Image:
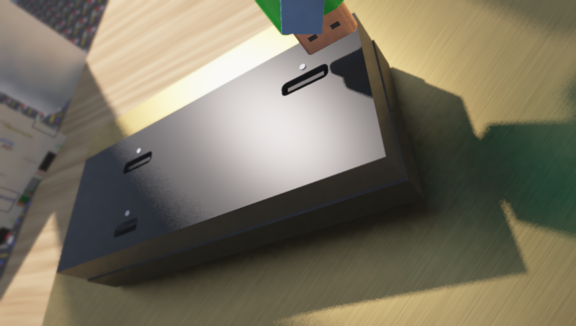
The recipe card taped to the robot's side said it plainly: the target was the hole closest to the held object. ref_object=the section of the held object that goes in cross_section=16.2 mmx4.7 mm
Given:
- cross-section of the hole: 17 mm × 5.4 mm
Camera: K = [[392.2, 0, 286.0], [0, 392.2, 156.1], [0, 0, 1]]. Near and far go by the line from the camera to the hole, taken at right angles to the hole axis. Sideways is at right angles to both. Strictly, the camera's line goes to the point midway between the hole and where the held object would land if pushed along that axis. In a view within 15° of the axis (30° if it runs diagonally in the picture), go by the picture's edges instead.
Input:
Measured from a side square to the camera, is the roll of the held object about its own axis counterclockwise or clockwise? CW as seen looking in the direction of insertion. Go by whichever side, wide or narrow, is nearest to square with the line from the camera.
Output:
clockwise

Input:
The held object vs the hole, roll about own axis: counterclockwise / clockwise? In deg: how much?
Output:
0.0°

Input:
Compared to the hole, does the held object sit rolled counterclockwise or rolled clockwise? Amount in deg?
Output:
0.0°

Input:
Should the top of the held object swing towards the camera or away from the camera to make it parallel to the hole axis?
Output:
towards
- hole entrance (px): (304, 80)
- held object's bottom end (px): (332, 39)
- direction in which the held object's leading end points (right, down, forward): [0.57, 0.55, 0.61]
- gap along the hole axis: 6 mm
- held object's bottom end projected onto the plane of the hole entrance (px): (341, 51)
